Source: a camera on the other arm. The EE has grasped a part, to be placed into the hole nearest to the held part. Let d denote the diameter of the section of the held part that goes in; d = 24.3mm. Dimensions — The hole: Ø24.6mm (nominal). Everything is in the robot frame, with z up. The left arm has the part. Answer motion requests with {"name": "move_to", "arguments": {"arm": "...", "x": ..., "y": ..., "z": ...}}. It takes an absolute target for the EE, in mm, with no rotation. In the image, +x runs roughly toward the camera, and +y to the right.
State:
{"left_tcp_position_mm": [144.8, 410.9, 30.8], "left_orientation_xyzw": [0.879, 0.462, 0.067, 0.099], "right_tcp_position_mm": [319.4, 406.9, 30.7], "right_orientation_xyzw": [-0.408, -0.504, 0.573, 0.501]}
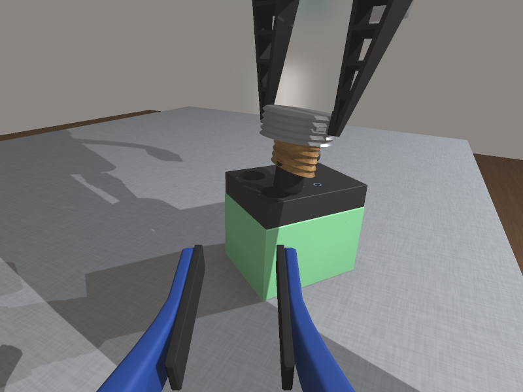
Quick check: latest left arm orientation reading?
[0.879, 0.462, 0.067, 0.099]
